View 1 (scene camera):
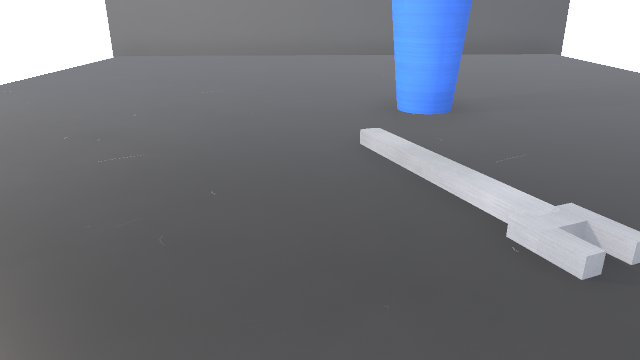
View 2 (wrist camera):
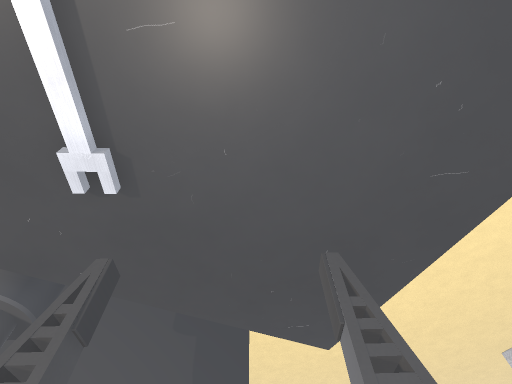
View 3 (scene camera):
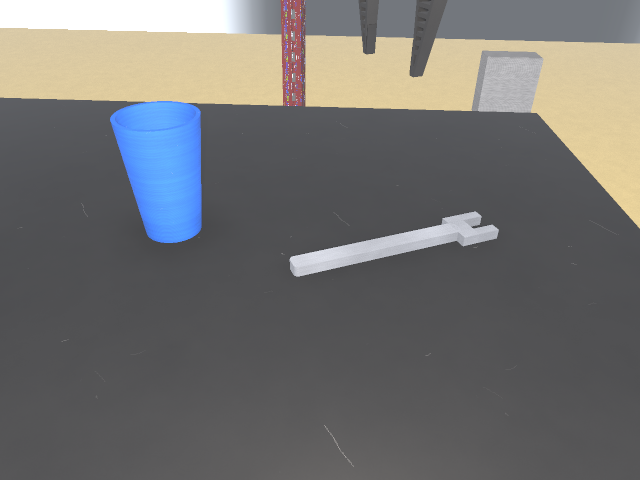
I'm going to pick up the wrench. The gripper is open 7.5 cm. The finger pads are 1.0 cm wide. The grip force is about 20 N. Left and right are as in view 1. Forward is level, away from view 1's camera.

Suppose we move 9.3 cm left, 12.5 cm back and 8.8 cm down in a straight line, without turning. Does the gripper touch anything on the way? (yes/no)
no
